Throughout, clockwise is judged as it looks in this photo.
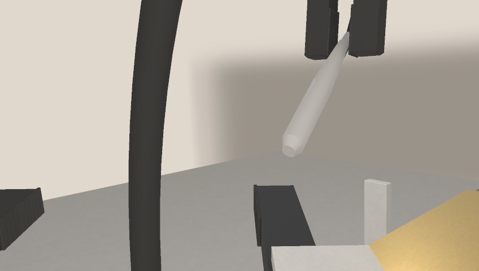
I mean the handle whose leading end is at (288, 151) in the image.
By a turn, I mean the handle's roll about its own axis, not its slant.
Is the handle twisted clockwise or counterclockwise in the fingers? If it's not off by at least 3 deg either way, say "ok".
Clockwise
